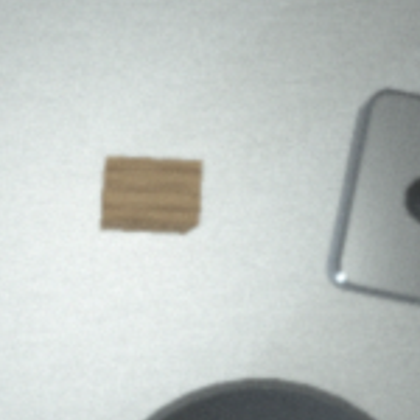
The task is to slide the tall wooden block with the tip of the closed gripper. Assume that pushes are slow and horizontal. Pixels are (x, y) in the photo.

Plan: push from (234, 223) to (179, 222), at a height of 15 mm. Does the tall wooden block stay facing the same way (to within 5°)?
No.
